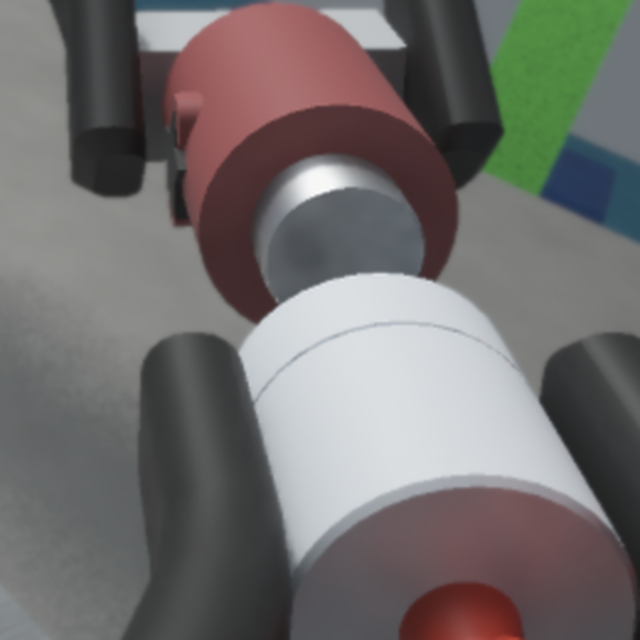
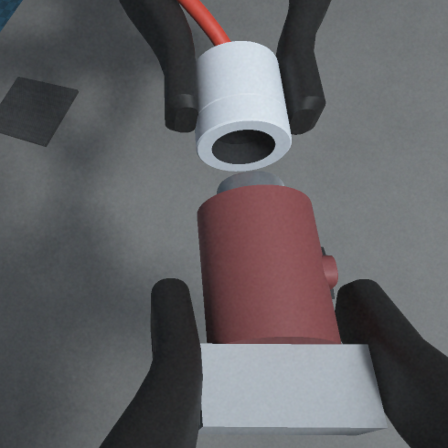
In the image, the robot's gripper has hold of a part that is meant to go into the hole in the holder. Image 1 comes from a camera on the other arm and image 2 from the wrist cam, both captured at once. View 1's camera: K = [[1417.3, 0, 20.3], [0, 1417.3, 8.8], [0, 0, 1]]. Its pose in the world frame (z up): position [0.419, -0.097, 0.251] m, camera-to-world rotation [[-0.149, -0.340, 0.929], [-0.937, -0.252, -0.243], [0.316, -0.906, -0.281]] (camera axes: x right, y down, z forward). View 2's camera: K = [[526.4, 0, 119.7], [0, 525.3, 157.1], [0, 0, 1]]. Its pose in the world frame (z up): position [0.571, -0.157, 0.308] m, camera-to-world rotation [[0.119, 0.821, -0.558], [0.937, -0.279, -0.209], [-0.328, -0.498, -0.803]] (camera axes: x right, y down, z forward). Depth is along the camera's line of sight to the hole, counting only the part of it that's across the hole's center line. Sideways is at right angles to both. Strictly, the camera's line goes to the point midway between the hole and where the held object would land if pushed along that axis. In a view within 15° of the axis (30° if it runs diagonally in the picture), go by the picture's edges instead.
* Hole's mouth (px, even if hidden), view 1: (367, 397)
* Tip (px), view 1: (344, 258)
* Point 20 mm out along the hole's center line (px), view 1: (315, 266)
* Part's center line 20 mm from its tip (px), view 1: (295, 158)
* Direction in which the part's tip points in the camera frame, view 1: [0.02, 0.32, -0.95]
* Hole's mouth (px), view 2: (243, 147)
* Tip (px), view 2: (249, 187)
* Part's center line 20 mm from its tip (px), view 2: (262, 278)
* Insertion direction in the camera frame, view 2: [0.03, -0.84, 0.54]
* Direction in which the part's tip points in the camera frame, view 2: [0.01, -0.84, 0.54]
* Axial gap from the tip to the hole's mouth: 13.1 mm
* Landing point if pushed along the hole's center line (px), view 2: (243, 136)
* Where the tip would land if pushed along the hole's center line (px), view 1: (382, 344)

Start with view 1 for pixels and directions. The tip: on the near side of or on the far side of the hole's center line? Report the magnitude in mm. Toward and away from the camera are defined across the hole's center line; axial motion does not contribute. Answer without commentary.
3.9 mm to the near side

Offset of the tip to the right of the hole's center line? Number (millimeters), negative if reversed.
2.6

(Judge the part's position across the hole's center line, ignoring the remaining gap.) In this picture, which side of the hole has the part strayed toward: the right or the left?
It has strayed toward the right.

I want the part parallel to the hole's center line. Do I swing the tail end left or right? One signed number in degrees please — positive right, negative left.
1

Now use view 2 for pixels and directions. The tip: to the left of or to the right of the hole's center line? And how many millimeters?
0.4 mm right
